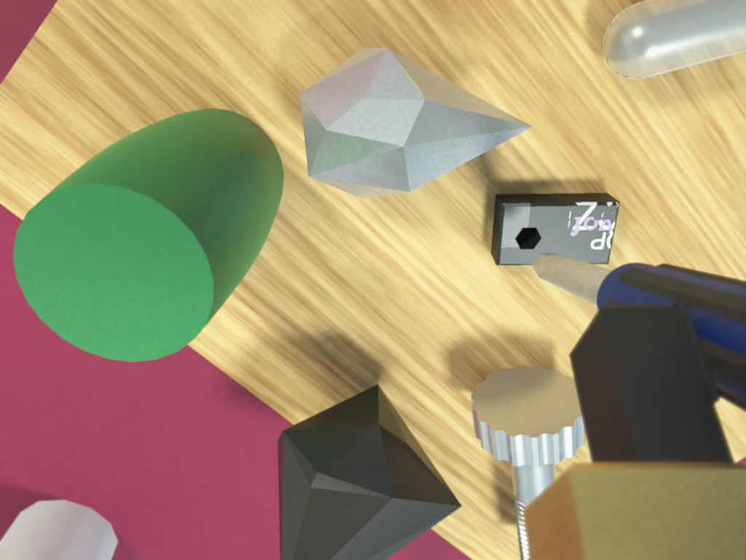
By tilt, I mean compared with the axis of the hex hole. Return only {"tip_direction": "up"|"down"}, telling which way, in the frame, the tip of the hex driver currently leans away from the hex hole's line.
{"tip_direction": "down"}
